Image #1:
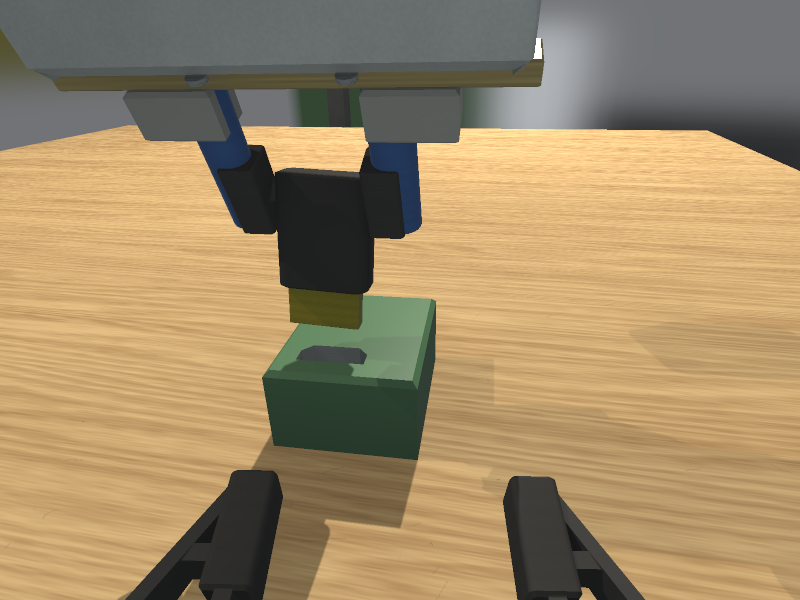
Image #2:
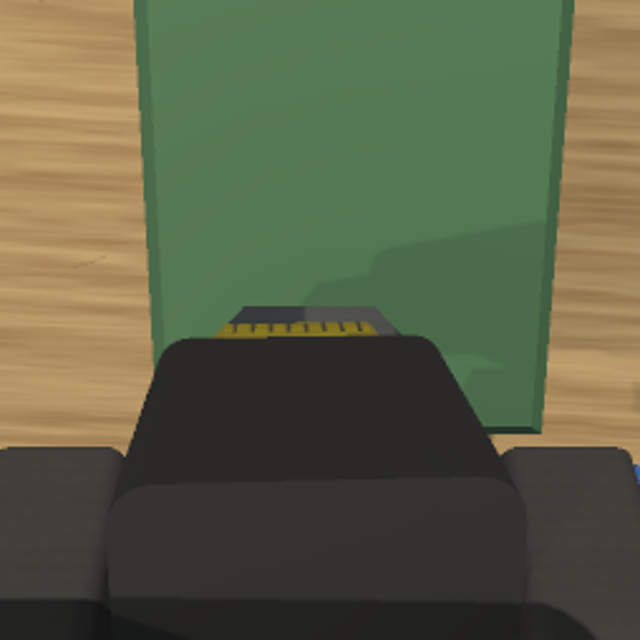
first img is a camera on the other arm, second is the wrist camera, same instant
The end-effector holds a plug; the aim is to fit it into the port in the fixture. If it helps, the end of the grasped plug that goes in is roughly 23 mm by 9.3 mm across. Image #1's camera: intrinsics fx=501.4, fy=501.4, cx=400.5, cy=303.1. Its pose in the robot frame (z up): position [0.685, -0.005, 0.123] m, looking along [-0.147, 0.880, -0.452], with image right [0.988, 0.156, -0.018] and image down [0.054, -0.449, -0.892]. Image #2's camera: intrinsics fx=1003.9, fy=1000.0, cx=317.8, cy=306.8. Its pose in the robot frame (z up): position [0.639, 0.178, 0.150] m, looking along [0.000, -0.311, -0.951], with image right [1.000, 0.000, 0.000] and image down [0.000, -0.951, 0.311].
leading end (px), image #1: [328, 320]
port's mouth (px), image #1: [333, 354]
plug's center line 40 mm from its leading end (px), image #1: [326, 200]
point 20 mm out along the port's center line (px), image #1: [328, 301]
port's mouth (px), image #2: [309, 342]
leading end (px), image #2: [296, 361]
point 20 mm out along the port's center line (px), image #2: [307, 406]
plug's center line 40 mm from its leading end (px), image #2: [313, 520]
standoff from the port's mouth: 11.9 mm
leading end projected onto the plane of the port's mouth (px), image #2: [298, 327]
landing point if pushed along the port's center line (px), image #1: [331, 350]
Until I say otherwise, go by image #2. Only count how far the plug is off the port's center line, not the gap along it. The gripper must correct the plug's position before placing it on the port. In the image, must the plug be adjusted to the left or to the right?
To the right
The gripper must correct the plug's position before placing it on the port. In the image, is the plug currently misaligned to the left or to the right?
To the left
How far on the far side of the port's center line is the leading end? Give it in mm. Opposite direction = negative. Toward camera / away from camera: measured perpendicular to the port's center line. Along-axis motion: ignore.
-1.9
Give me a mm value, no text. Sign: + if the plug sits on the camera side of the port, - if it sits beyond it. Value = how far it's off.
1.9
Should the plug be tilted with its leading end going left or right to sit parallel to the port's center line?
right
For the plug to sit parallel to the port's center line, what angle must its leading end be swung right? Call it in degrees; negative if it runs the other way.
+3
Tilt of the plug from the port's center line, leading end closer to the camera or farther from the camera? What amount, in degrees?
farther, 4°
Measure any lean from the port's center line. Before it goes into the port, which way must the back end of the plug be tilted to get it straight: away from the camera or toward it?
The back end must be tilted 4° away from the camera.
